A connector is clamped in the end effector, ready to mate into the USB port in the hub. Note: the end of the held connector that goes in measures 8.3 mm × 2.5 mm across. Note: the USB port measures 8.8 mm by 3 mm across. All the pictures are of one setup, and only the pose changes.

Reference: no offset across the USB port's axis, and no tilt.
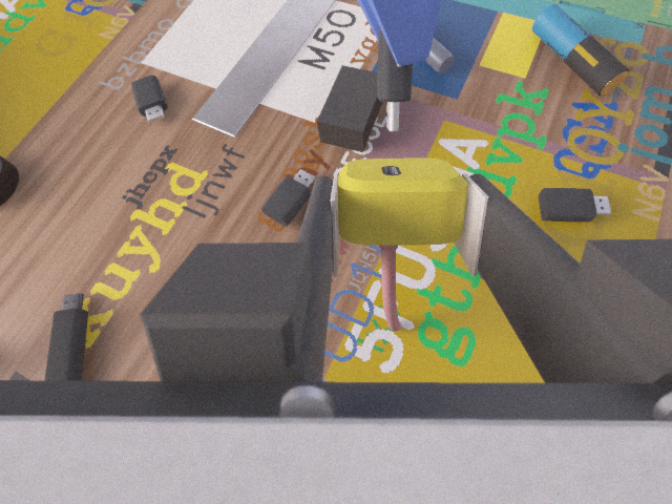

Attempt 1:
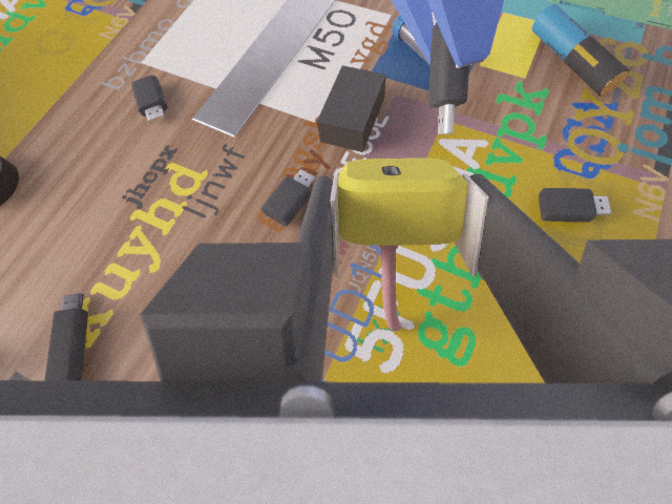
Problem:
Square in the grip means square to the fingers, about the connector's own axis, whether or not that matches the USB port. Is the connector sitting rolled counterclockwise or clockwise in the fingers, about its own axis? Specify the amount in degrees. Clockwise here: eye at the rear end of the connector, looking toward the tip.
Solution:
0.0°
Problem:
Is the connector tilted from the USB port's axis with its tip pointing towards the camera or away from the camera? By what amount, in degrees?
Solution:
Towards, 10.1°
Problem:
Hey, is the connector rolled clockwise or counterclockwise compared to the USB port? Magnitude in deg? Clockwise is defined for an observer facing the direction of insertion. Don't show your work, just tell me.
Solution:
Counterclockwise, 0.6°
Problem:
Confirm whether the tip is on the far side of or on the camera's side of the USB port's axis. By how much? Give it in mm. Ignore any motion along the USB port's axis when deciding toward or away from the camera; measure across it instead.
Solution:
Far side, 3.0 mm
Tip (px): [445, 134]
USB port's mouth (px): [391, 170]
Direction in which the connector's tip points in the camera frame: [0.01, 0.97, 0.26]

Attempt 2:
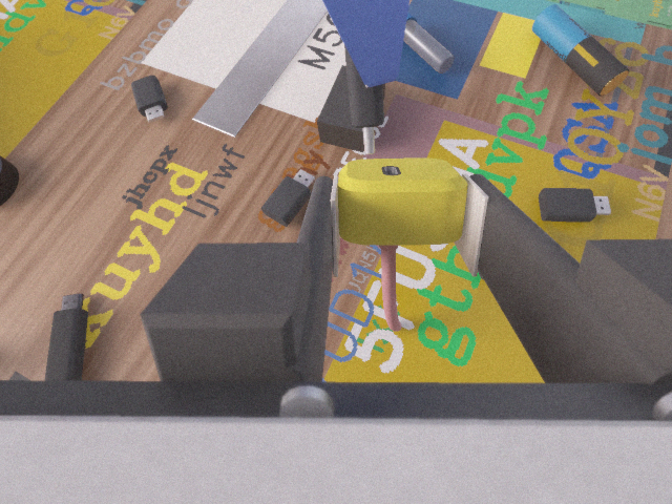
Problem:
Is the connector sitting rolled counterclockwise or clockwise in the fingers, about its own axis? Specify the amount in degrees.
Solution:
Clockwise, 0.3°
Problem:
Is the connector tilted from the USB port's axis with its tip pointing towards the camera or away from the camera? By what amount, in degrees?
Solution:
Away, 7.5°
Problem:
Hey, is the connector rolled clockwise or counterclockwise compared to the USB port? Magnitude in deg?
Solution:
Clockwise, 0.3°
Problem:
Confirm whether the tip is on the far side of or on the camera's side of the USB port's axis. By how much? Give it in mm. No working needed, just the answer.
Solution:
Camera's side, 6.5 mm
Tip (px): [369, 149]
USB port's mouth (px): [391, 170]
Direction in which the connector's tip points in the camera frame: [0.11, 0.84, 0.53]

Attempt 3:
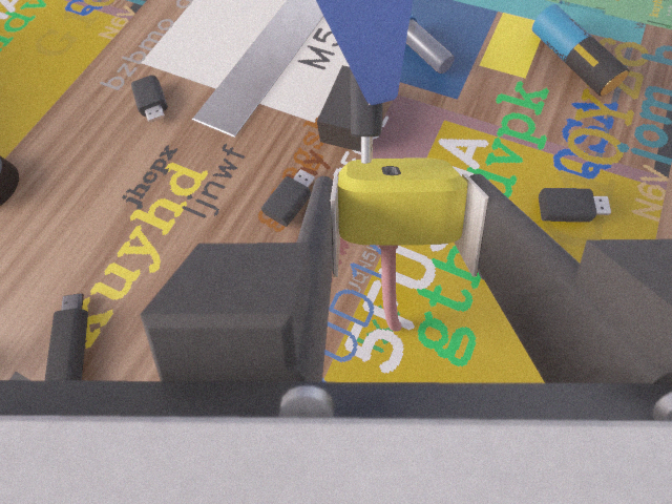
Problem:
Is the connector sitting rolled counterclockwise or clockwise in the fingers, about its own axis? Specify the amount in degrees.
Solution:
Clockwise, 5.8°
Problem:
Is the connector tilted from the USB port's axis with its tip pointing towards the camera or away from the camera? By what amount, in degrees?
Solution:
0.0°
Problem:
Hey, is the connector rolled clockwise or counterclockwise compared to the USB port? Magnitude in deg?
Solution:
Clockwise, 5.8°
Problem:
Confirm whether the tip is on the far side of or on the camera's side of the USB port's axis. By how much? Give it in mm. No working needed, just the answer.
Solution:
Camera's side, 0.8 mm
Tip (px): [366, 160]
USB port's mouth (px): [391, 170]
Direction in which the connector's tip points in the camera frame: [0.02, 0.90, 0.43]

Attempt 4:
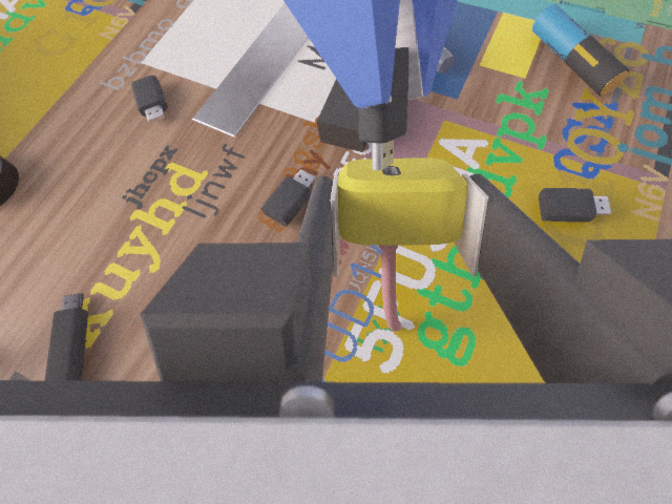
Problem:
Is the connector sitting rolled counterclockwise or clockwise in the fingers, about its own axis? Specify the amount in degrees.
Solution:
Counterclockwise, 3.6°
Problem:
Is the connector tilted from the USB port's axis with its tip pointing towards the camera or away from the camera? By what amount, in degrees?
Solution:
Away, 2.2°
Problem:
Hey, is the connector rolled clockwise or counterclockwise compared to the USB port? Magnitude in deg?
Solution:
Clockwise, 31.0°
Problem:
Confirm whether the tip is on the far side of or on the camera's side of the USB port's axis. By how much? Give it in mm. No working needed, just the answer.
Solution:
Camera's side, 8.2 mm
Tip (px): [383, 166]
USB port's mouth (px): [391, 170]
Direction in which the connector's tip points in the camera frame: [0.04, 0.89, 0.46]

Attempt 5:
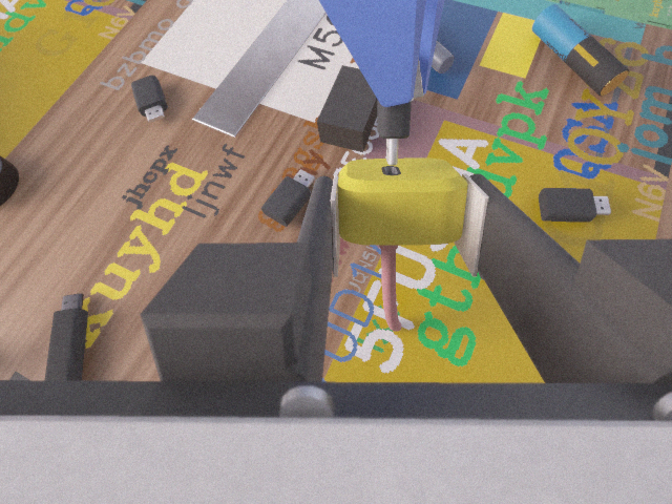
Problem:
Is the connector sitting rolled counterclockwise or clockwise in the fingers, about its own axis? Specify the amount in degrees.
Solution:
Counterclockwise, 18.2°
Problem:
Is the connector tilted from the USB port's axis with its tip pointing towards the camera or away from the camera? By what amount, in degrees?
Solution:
Away, 0.4°
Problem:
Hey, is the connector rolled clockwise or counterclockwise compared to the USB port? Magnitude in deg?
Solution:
0.0°
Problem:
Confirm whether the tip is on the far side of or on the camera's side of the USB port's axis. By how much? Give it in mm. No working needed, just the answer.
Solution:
Far side, 0.1 mm
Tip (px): [391, 161]
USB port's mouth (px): [391, 170]
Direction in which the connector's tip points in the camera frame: [0.02, 0.90, 0.43]

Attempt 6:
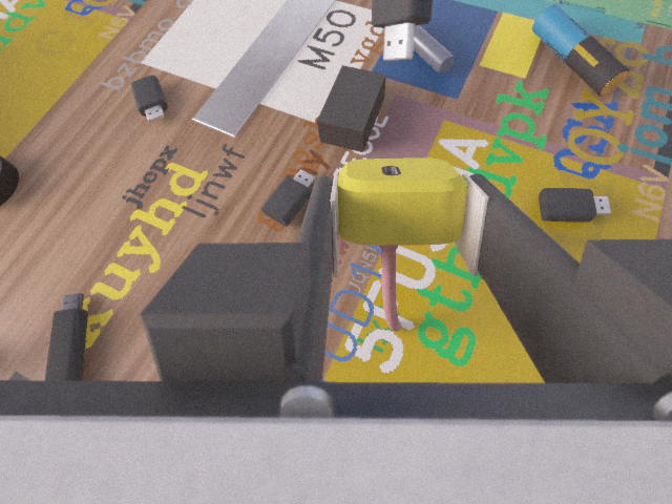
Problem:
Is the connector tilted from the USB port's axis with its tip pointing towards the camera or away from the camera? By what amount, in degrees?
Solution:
Towards, 3.7°
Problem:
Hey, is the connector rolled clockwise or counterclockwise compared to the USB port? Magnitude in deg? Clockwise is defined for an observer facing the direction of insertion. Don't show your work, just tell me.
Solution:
Counterclockwise, 39.4°
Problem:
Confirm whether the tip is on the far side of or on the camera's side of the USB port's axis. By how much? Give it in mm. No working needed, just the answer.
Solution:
Camera's side, 3.8 mm
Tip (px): [397, 59]
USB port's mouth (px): [391, 170]
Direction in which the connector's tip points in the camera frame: [-0.02, 0.93, 0.37]

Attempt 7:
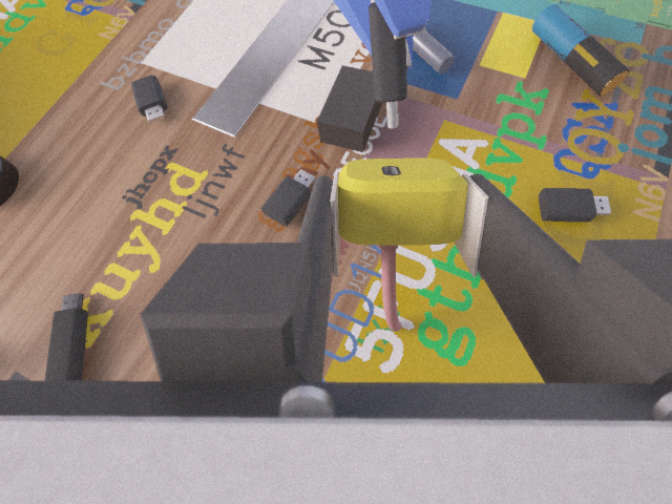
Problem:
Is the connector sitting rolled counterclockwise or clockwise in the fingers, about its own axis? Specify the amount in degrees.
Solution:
Clockwise, 9.1°
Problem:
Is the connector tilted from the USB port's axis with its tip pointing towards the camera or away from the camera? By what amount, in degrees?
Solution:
Away, 11.3°
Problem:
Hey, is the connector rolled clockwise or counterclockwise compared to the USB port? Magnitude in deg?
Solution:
Clockwise, 6.6°
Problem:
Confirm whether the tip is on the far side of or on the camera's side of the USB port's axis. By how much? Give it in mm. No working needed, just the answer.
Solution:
Camera's side, 1.4 mm
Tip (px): [393, 123]
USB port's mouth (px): [391, 170]
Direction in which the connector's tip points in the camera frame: [0.13, 0.80, 0.58]
